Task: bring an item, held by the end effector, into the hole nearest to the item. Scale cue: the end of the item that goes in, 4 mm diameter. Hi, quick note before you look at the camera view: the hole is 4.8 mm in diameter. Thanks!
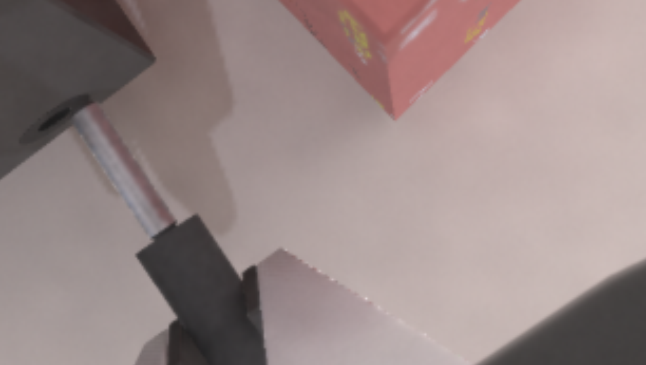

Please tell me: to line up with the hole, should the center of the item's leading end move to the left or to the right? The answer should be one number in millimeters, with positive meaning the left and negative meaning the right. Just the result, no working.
3.4

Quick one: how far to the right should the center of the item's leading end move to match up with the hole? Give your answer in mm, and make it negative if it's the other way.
-3.4

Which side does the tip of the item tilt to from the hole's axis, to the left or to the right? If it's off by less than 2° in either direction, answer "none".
none

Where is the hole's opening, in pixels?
[54, 119]

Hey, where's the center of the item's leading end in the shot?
[81, 107]

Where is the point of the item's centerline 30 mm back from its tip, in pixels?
[222, 317]

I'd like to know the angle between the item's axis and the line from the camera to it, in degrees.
82°

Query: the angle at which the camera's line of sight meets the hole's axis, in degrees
78°

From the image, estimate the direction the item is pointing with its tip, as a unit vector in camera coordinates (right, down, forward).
[-0.56, -0.83, -0.06]

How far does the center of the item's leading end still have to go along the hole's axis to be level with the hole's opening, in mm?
0.8 mm

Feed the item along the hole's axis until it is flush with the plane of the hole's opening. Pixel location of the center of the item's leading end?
[77, 101]

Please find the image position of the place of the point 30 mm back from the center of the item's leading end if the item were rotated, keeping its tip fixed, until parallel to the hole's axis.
[226, 315]
